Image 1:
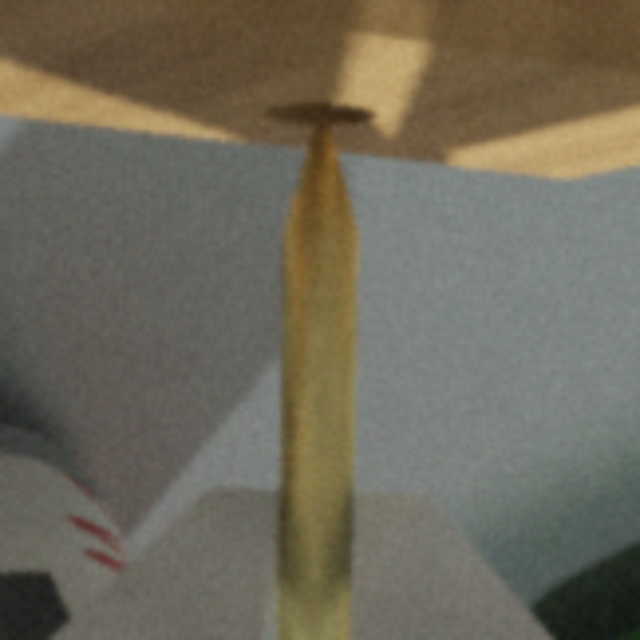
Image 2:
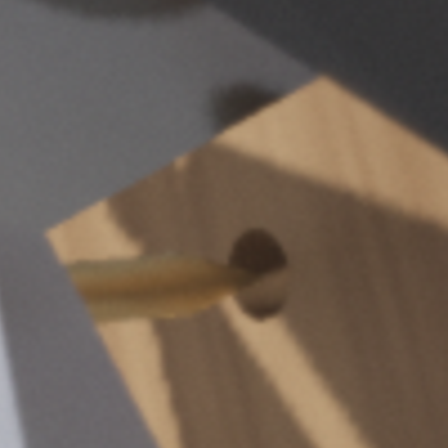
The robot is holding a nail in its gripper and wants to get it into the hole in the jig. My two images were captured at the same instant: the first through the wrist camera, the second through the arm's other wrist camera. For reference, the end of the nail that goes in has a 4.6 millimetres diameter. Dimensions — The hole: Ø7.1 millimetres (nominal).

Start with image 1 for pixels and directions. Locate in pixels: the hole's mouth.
[320, 114]
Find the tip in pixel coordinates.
[323, 116]
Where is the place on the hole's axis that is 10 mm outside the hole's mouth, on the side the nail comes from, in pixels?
[317, 279]
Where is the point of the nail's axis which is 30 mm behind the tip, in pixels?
[314, 608]
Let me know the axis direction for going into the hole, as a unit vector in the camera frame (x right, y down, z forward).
[0.02, -1.00, -0.05]
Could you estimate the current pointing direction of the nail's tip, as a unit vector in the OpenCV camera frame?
[0.02, -1.00, -0.05]
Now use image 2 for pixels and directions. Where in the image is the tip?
[256, 278]
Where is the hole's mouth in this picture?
[258, 274]
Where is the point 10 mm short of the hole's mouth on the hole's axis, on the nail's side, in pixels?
[154, 283]
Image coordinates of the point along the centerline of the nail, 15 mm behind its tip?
[98, 291]
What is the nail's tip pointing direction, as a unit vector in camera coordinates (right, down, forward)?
[0.83, -0.01, 0.56]
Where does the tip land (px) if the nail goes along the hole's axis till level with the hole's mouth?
[258, 277]
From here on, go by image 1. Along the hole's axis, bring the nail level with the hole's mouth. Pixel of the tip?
[323, 114]
